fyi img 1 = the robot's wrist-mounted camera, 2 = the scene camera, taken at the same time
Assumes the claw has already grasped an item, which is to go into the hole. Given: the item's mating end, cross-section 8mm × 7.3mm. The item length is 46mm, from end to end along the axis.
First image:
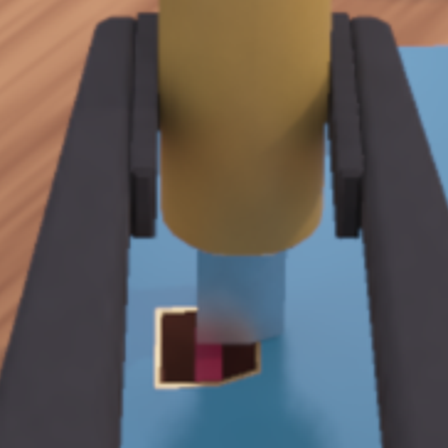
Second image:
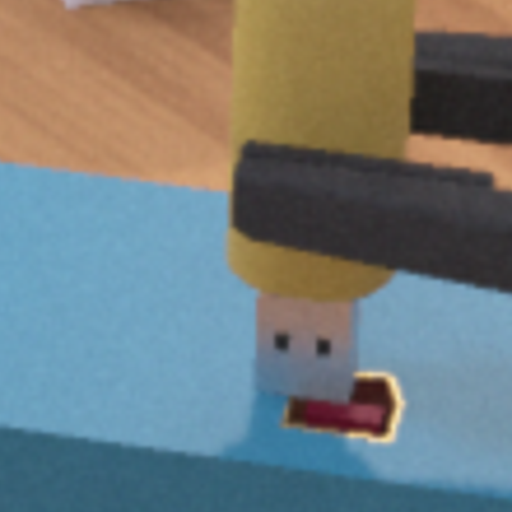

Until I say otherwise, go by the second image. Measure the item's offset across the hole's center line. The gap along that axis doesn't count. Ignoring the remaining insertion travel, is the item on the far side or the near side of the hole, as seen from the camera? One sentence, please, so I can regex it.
It is on the far side.
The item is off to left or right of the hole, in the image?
Left
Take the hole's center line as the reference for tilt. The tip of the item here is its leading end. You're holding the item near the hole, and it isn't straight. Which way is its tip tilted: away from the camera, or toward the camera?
toward
